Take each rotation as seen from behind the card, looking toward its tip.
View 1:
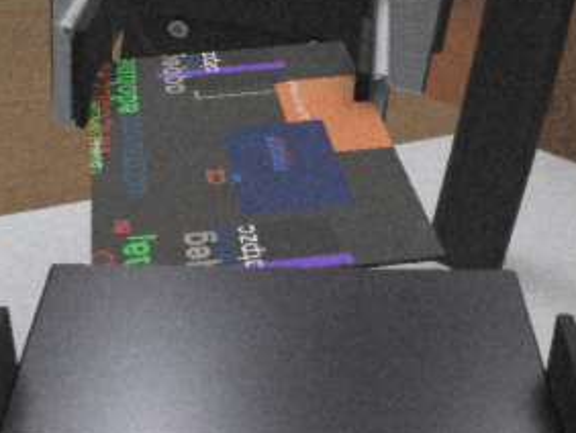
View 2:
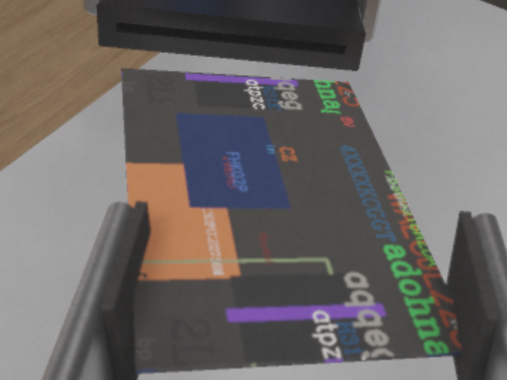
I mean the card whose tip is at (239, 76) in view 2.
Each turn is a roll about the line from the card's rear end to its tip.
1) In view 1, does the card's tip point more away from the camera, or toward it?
Toward

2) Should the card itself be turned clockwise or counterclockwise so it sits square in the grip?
Counterclockwise
